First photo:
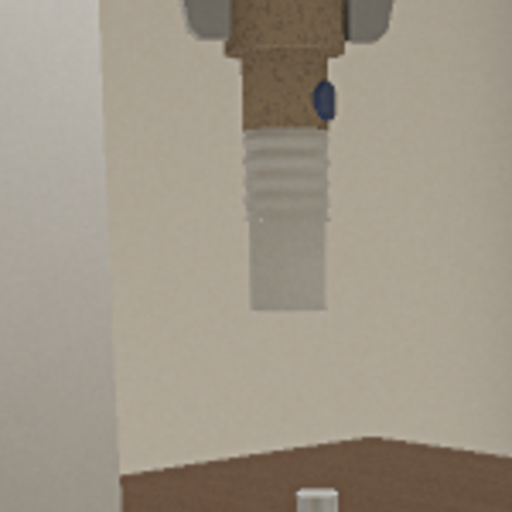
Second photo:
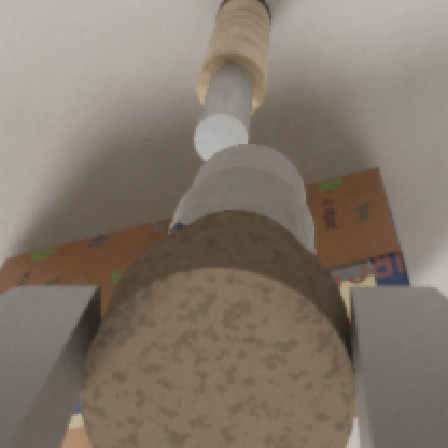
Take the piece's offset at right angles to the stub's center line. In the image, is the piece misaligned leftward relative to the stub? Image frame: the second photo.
No
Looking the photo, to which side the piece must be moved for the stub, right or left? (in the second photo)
Left
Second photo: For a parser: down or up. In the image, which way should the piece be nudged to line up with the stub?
down
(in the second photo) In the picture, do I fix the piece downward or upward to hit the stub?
Fix it downward in the picture.
